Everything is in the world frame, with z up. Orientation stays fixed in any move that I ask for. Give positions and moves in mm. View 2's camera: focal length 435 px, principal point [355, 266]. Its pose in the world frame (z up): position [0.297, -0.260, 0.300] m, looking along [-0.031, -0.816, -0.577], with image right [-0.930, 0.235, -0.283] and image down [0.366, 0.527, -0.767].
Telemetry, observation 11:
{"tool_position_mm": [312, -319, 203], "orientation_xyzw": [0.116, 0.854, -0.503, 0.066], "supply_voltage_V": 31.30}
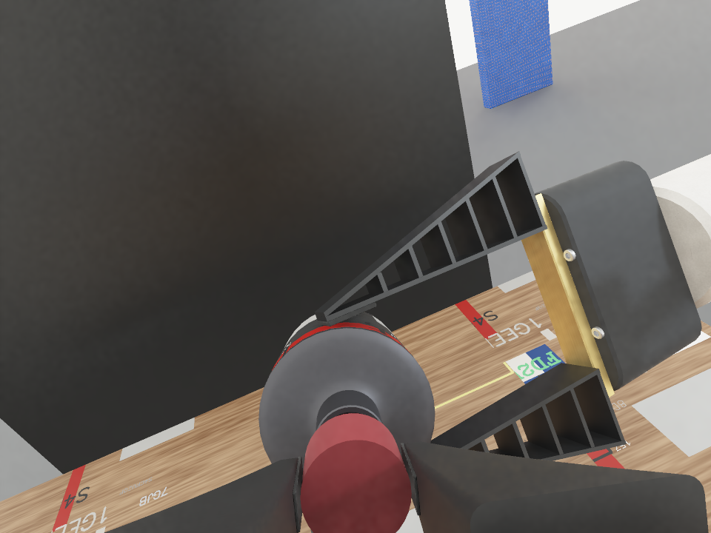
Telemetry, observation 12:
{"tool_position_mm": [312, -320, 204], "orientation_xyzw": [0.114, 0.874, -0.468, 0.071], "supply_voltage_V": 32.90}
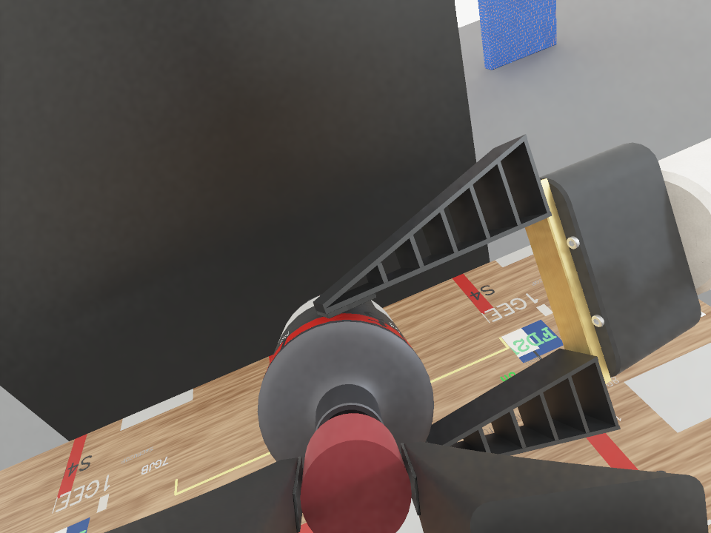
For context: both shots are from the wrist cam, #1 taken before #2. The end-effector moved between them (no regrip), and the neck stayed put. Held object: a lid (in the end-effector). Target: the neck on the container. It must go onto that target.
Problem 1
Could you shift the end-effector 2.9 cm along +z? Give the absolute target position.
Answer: [312, -320, 233]
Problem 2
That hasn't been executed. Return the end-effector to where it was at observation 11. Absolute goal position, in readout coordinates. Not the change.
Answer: [312, -319, 203]
